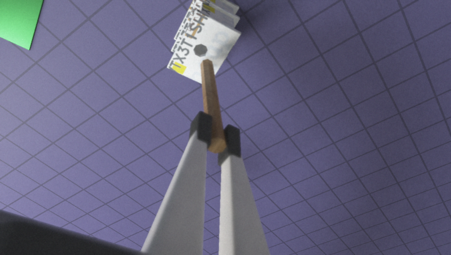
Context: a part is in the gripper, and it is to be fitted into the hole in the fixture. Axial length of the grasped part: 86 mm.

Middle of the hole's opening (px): (200, 50)
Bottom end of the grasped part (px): (206, 65)
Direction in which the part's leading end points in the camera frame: [-0.09, -0.54, 0.84]
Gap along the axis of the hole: 5.3 mm
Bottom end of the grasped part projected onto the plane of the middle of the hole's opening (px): (207, 60)
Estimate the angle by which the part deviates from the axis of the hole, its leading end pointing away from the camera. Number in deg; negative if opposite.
8
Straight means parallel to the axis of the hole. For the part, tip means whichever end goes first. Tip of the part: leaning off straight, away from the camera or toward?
Away
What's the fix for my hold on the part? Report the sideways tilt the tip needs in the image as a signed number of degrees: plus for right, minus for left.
4°
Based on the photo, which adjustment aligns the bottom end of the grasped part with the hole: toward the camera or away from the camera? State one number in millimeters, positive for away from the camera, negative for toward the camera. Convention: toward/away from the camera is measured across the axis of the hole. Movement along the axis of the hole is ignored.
-6.6
